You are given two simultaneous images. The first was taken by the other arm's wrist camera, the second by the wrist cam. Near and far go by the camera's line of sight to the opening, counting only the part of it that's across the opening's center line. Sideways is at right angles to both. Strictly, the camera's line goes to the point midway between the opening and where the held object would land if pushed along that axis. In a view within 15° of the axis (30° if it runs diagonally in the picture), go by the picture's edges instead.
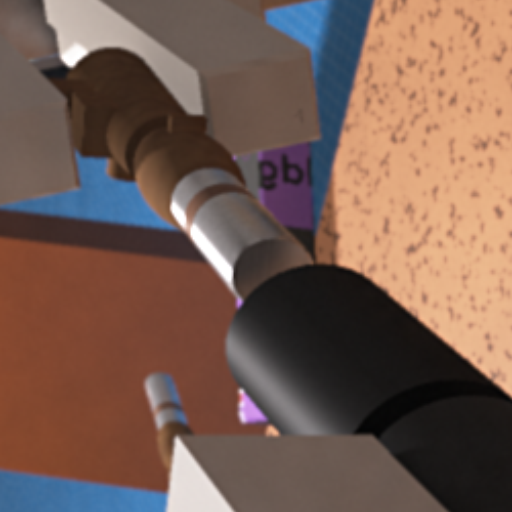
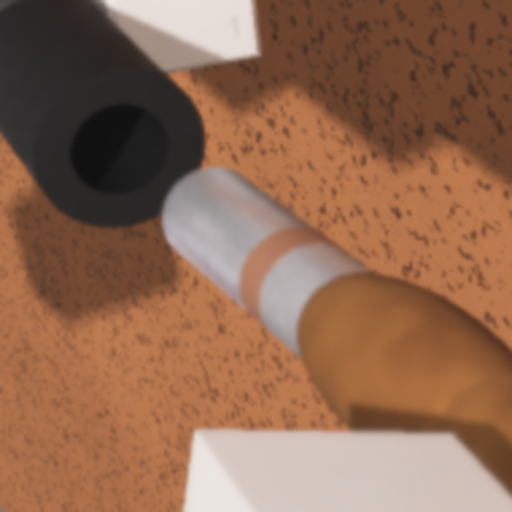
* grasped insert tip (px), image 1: (272, 274)
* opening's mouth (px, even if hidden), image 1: (310, 340)
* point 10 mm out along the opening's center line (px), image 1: (250, 280)
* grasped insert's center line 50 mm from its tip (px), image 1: (117, 97)
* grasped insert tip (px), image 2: (208, 212)
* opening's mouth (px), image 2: (119, 149)
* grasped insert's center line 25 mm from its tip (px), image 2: (443, 400)
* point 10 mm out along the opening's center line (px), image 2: (172, 211)
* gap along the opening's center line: 11 mm
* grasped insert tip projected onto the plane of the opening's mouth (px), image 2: (148, 146)
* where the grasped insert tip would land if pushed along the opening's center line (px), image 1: (339, 338)

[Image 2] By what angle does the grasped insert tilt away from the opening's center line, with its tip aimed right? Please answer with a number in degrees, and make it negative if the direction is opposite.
-6

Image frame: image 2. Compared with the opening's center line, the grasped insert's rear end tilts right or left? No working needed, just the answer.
right
